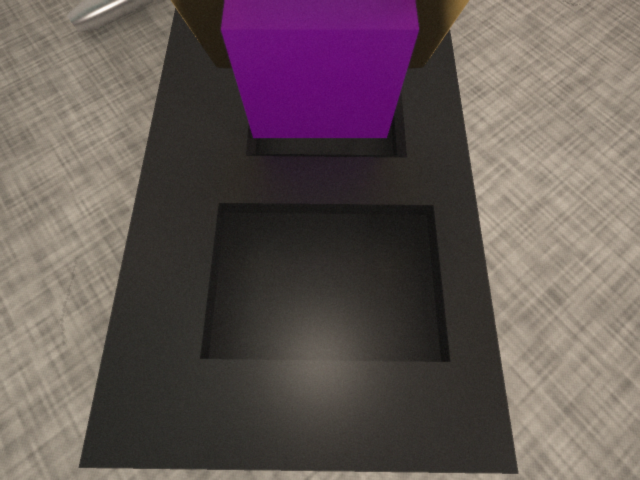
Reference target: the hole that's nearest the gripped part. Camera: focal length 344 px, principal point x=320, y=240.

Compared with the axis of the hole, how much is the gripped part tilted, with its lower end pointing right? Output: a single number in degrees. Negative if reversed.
0
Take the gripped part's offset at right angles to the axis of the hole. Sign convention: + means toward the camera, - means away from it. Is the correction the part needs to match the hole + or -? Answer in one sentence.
The correction is -.
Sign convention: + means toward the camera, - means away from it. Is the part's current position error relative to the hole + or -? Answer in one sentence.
The error is +.
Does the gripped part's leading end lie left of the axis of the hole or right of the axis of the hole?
left
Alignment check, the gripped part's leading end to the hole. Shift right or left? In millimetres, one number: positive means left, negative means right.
-2
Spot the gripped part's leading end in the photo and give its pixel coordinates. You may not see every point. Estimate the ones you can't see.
x=319, y=102
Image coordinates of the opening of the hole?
x=326, y=109
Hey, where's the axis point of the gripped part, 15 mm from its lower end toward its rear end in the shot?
x=319, y=53
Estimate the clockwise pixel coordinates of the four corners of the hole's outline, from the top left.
x=260, y=71, x=392, y=72, x=398, y=150, x=254, y=149
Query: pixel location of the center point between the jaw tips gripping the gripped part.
x=320, y=62
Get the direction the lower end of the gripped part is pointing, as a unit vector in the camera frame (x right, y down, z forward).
[0.00, 0.33, 0.94]
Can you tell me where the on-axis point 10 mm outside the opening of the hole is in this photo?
x=327, y=80
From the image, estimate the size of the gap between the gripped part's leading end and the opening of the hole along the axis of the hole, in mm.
4
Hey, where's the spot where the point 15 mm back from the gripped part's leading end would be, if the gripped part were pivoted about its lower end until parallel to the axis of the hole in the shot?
x=319, y=53
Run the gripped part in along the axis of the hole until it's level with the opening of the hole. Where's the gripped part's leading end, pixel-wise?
x=319, y=112
